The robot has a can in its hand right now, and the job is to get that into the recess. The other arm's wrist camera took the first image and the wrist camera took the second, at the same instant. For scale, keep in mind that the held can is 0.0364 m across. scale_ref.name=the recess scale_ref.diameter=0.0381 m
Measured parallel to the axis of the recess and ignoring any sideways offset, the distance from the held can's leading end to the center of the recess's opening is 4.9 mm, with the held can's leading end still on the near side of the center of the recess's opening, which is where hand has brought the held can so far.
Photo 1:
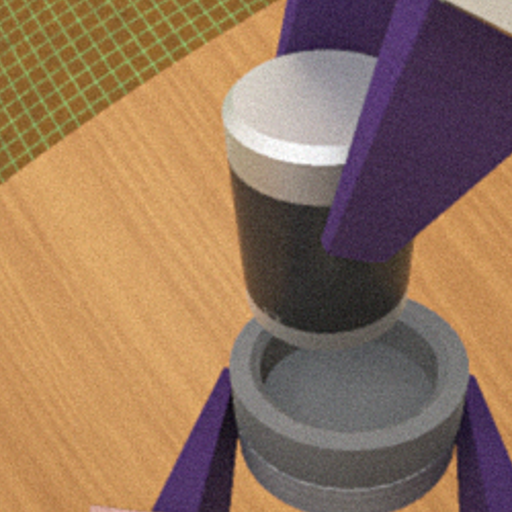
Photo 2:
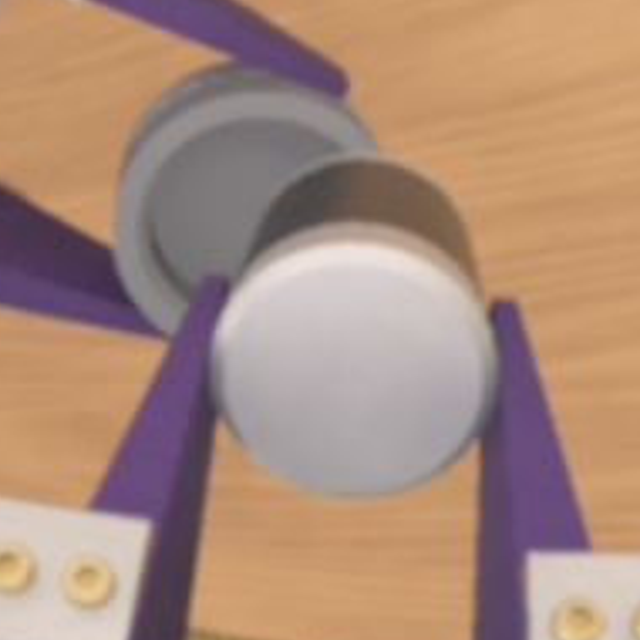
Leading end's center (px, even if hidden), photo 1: (327, 291)
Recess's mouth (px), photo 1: (349, 357)
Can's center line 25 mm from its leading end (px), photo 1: (326, 208)
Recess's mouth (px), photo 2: (259, 233)
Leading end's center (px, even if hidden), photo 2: (363, 251)
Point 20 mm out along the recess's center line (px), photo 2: (268, 284)
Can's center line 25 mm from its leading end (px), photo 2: (359, 305)
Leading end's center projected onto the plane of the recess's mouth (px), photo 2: (359, 239)
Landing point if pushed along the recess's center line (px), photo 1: (327, 308)
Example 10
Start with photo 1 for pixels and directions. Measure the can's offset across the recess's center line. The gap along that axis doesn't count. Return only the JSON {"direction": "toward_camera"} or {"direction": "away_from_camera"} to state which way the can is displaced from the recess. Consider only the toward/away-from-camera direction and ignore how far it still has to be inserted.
{"direction": "away_from_camera"}
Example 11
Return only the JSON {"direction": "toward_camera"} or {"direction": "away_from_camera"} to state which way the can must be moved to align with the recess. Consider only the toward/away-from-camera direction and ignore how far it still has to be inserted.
{"direction": "toward_camera"}
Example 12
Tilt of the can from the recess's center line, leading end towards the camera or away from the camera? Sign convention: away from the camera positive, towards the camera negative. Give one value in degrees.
12
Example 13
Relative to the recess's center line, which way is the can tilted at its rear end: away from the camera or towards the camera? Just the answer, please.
Towards
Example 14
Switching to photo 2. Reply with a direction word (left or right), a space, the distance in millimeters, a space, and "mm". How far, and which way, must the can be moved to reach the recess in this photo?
left 16.4 mm
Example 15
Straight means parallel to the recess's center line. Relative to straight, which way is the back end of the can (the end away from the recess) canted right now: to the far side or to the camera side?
Camera side
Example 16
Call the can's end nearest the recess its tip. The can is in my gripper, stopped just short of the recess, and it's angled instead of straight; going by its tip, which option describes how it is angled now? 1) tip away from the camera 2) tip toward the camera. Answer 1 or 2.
1
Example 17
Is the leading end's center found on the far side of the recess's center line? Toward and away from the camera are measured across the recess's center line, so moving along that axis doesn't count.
Yes
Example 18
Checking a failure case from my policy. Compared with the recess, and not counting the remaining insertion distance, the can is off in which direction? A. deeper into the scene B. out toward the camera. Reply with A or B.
A
